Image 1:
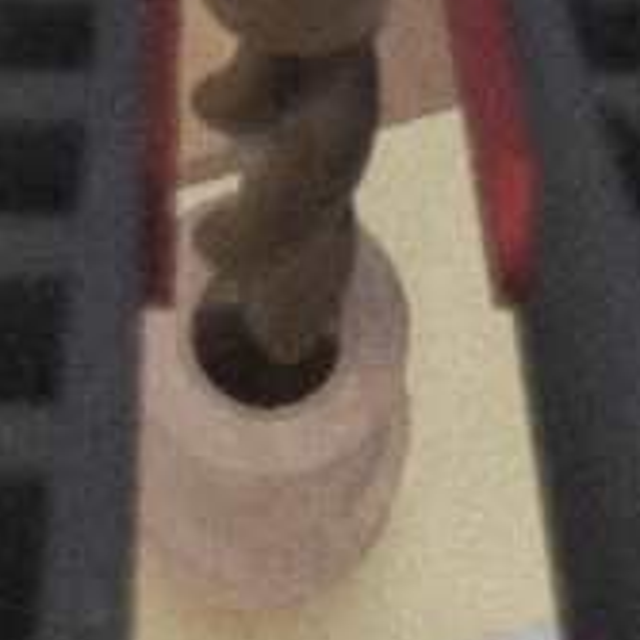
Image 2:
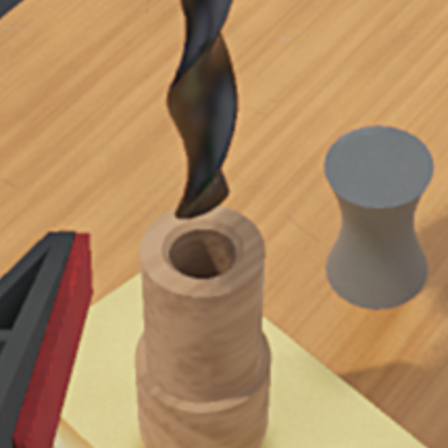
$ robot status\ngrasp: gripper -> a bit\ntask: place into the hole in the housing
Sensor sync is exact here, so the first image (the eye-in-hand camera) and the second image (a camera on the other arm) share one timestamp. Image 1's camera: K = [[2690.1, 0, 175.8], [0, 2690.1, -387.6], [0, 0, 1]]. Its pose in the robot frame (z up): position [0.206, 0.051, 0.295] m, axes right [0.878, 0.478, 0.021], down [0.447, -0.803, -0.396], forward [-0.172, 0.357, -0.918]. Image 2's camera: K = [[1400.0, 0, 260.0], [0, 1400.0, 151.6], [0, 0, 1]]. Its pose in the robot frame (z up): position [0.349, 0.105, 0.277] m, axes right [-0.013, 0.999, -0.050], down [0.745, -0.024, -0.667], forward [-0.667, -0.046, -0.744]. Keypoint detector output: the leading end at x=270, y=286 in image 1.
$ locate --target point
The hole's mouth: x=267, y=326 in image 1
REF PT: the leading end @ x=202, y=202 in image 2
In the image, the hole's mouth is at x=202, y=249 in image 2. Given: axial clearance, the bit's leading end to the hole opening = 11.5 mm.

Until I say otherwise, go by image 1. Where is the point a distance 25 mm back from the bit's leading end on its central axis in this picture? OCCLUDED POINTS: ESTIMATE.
x=278, y=180
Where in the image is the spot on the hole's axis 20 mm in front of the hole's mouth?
x=273, y=252
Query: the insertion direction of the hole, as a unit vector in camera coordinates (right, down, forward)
[0.01, 0.49, 0.87]
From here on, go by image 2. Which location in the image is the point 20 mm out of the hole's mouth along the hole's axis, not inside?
x=202, y=165
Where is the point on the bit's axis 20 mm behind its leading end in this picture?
x=201, y=113
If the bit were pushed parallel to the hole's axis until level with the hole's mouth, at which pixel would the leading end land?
x=202, y=249
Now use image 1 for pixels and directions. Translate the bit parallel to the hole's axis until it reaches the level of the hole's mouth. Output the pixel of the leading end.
x=267, y=327
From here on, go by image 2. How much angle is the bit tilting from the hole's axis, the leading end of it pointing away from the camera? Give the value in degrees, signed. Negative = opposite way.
0
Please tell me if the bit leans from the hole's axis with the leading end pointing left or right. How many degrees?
0 deg
